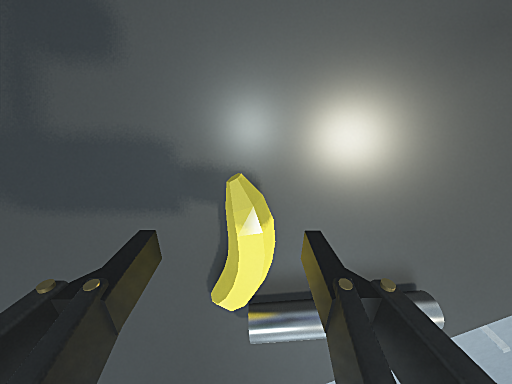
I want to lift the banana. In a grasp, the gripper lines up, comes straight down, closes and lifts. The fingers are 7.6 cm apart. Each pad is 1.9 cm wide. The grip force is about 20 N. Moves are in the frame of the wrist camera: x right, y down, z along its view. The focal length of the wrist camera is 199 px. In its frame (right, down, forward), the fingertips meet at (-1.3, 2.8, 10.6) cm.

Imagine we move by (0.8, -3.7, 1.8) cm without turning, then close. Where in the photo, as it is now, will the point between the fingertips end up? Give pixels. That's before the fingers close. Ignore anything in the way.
(248, 177)

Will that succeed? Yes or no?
No

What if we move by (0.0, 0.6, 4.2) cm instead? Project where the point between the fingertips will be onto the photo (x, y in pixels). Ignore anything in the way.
(238, 238)

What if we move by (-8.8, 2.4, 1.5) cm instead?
(88, 277)

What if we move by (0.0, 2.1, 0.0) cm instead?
(231, 285)

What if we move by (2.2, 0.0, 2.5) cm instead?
(270, 235)
